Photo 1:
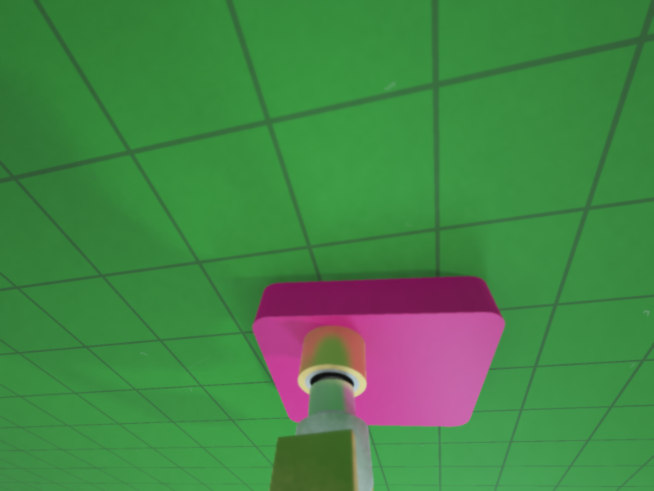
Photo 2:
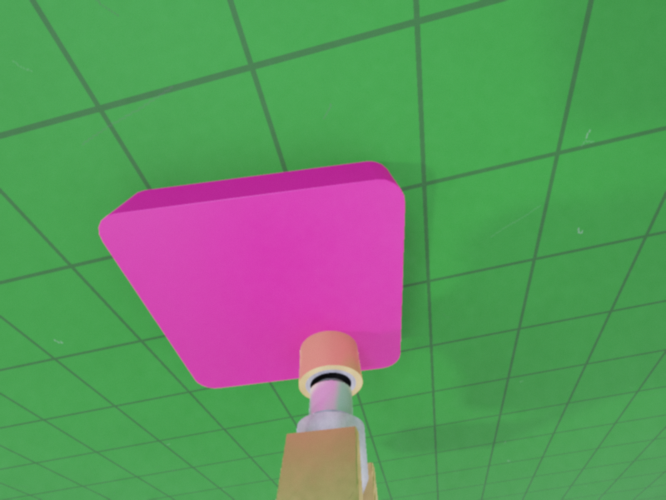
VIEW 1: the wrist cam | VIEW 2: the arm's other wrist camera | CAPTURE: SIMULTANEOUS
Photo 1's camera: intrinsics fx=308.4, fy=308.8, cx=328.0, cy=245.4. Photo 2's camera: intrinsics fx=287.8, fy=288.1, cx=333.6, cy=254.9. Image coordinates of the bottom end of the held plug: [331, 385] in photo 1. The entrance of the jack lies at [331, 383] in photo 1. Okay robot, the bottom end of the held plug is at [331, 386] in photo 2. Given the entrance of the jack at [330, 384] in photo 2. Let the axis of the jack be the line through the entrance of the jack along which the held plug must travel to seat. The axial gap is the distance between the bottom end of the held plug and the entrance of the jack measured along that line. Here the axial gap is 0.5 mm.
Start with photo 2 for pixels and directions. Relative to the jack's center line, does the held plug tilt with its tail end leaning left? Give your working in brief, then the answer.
Tip at [331, 386]
10 mm back along its center line: [330, 414]
If it were straight, that would be at [332, 414]
The difference has a component of 1.9 px left
At about 3.02 px/mm, that's 1.9 / 3.02 = 0.6 mm
Its tail end leans asin(0.6 / 10) = 3° that way, so its tip points right
So: yes

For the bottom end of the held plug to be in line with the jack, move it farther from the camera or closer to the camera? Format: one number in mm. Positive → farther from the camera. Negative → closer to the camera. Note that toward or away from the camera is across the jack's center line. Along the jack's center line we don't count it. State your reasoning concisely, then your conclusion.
Photo 2: tip at [331, 386], jack at [330, 384]
Photo 1: tip at [331, 385], jack at [331, 383]
Let g be the gap along the axis, d the offset away from photo 2's camera, and s the offset to the right in photo 2
s ≈ 0.1 mm
In photo 2 it looks 0.4 mm out along the axis: 0.85 g + 0.52 d = 0.4
In photo 1 it looks 0.5 mm out along the axis: 0.88 g - 0.47 d + 0.02 s = 0.5
Solving: g = 0.5 mm, d = -0.1 mm
So: 0.1

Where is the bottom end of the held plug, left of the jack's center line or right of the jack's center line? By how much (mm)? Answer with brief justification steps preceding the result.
Tip at [331, 386], jack at [330, 384]
Gap along the axis ≈ 0.5 mm
Pushed straight in, it lands at [331, 384]
Its miss has a component of 0.2 px right
Scale that way ≈ 2.77 px/mm
Offset = 0.2 / 2.77 = 0.1 mm
So: right, 0.1 mm
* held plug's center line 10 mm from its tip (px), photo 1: [331, 416]
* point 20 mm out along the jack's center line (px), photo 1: [328, 451]
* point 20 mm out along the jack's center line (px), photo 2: [334, 446]
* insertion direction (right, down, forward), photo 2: [-0.06, -0.56, 0.82]
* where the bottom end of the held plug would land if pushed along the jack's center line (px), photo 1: [331, 383]
